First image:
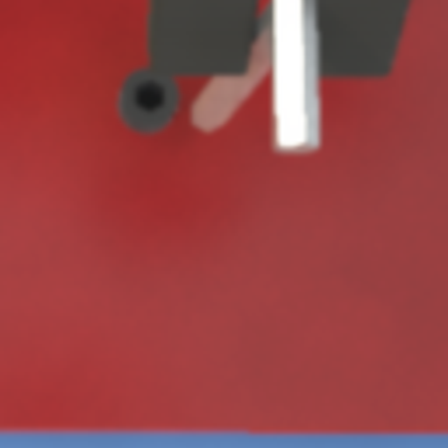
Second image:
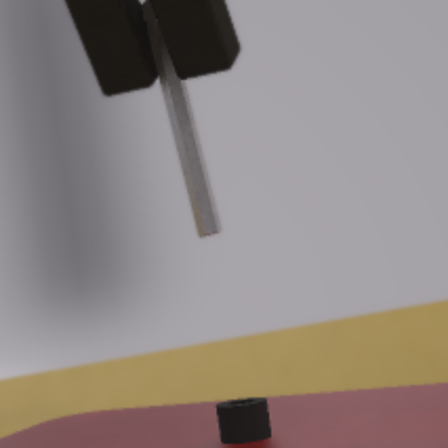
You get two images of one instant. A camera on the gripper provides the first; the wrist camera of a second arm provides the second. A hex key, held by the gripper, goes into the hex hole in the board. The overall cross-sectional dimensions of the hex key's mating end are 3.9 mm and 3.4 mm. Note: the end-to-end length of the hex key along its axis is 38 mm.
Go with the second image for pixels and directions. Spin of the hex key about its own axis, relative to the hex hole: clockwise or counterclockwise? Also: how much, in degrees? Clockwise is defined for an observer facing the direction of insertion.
Can't tell exactly from this view: somewhere between 16 deg clockwise and 12 deg counterclockwise. A closer look or another angle would help.
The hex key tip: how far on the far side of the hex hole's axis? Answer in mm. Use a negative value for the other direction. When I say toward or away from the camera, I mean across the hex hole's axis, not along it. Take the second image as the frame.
9.5
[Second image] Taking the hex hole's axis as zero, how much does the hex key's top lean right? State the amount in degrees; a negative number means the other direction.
-6
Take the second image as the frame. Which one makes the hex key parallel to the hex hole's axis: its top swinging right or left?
Right
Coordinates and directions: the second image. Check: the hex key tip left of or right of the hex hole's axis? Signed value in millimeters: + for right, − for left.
-1.1
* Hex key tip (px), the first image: (207,115)
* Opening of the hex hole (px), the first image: (149,95)
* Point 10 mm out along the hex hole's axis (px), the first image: (155,77)
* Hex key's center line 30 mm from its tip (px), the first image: (275,29)
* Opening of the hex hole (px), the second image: (241,402)
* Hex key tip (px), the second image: (210,234)
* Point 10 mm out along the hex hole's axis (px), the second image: (232,337)
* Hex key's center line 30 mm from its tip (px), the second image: (164,48)
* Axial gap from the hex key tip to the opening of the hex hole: 25.8 mm
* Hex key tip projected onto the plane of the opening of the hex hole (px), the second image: (233,395)
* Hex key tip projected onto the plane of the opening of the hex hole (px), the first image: (184,159)
